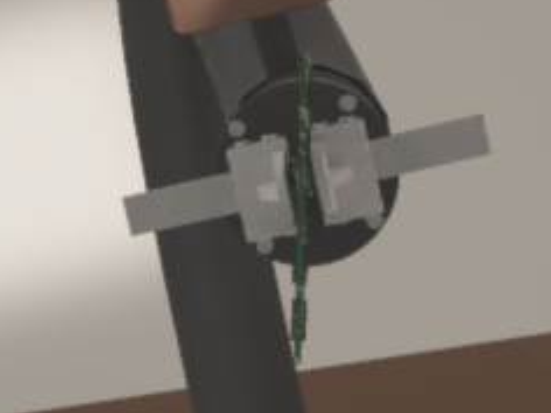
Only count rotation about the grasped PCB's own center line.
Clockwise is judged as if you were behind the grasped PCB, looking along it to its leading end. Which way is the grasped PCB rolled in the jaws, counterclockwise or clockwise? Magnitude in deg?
Counterclockwise, 15°

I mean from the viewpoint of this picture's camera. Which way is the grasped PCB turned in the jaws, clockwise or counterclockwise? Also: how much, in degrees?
Clockwise, 15°
